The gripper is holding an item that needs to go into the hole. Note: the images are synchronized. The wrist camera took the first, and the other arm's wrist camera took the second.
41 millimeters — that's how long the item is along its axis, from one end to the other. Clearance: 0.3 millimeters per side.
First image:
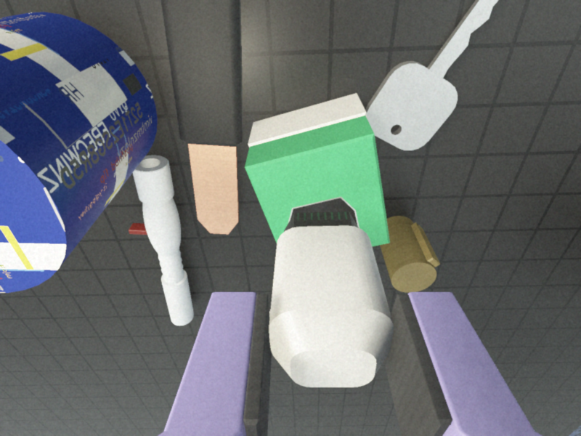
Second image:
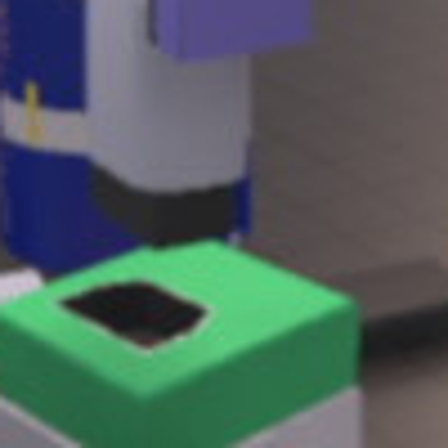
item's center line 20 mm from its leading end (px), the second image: (166, 88)
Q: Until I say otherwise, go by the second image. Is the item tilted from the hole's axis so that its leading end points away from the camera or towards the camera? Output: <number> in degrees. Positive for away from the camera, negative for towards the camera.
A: -2
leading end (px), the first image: (321, 233)
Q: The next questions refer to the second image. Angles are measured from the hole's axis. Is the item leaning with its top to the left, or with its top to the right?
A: Top to the right
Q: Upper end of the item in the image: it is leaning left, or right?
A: right
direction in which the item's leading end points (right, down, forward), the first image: [0.02, -0.56, 0.83]
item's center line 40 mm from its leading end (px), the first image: (332, 366)
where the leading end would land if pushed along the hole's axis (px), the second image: (169, 298)
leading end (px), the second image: (166, 221)
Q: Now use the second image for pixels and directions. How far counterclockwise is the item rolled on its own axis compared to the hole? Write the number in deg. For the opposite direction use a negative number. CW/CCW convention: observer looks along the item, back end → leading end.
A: -13
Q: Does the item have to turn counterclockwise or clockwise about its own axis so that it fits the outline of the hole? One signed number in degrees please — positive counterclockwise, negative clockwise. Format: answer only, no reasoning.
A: 13
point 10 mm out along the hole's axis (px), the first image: (324, 242)
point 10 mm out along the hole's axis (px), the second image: (134, 248)
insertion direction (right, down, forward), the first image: [0.00, -0.60, 0.80]
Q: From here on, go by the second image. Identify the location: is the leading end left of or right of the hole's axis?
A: right
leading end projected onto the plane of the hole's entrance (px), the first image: (318, 207)
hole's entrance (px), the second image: (137, 310)
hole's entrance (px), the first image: (322, 221)
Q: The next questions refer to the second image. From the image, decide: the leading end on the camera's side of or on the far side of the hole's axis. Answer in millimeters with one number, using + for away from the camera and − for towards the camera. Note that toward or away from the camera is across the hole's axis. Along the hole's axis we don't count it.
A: 3.5
